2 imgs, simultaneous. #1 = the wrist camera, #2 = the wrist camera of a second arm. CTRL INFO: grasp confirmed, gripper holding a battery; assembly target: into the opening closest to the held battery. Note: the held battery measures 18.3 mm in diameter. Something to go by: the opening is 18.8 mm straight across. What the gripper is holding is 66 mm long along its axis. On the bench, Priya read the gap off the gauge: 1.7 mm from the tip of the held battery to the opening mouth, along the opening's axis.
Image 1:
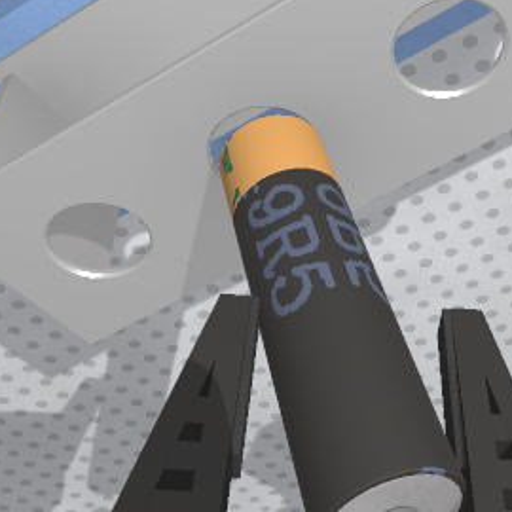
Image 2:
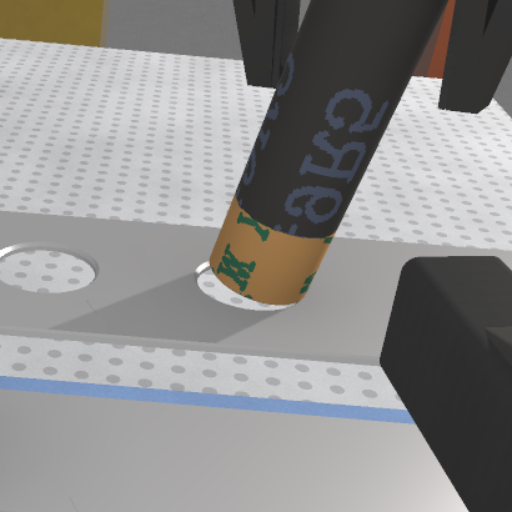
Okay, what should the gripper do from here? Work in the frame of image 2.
Swing the battery's back end 11 degrees left and 3 degrees to the far side, pivoting on its leading end. Shift the battery 1.2 mm left. Then push it straight in.
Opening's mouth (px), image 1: (263, 151)
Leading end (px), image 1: (270, 156)
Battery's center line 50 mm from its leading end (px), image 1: (354, 404)
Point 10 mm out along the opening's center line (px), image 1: (264, 190)
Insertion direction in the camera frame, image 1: [-0.09, -0.56, 0.82]
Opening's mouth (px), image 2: (248, 282)
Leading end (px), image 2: (257, 275)
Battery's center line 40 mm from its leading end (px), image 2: (349, 65)
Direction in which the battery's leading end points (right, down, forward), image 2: [-0.21, 0.77, 0.61]
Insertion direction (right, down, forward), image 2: [-0.05, 0.84, 0.54]
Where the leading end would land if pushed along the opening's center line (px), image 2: (255, 284)
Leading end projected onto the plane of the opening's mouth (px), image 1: (270, 149)
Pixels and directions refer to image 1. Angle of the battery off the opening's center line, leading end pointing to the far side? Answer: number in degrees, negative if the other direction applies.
1
